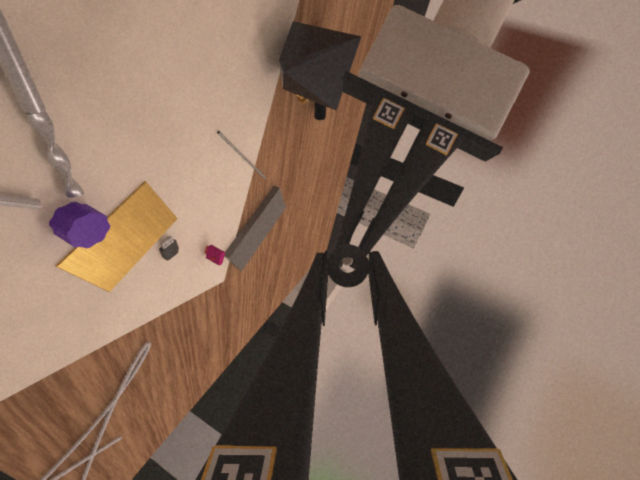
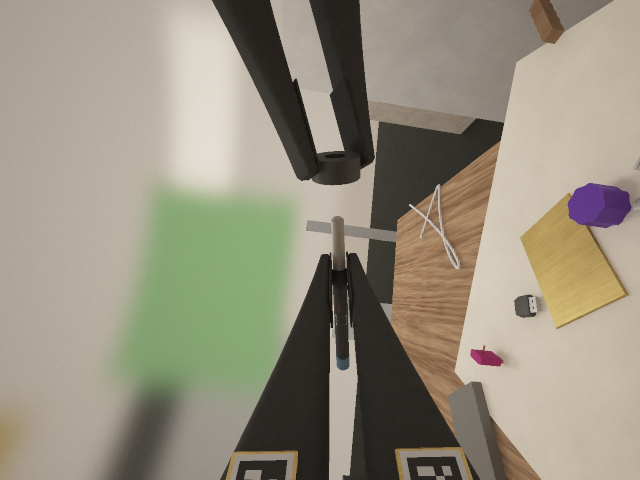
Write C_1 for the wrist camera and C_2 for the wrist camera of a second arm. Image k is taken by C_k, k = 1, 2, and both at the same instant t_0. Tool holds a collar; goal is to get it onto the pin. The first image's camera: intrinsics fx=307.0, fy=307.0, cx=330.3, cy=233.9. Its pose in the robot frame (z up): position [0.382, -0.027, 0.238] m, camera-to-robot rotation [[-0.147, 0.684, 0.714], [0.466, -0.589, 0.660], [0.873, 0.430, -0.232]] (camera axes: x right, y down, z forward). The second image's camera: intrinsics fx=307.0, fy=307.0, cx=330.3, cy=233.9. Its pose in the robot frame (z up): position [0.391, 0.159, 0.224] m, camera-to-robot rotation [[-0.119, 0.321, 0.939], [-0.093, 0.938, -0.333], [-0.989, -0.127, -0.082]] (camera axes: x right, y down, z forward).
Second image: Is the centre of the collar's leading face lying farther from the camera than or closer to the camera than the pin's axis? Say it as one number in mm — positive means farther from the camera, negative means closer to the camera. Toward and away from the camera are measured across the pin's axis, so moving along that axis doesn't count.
-0.2

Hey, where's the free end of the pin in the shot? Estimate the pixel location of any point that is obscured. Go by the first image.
(347,260)

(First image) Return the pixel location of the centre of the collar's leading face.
(347,264)

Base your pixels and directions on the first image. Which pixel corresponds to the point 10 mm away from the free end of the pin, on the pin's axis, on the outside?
(347,262)

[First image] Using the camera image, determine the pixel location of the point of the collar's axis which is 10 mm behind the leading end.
(348,266)

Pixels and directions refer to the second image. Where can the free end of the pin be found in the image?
(337,217)

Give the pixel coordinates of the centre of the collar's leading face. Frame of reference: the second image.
(335,178)

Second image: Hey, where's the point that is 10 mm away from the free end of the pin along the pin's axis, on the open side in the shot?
(336,198)

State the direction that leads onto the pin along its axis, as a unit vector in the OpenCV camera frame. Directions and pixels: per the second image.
[0.04, 0.90, 0.44]

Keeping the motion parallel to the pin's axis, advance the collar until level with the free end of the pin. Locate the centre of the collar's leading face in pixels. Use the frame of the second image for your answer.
(337,217)

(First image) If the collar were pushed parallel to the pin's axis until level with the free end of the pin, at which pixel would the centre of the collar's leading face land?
(347,260)
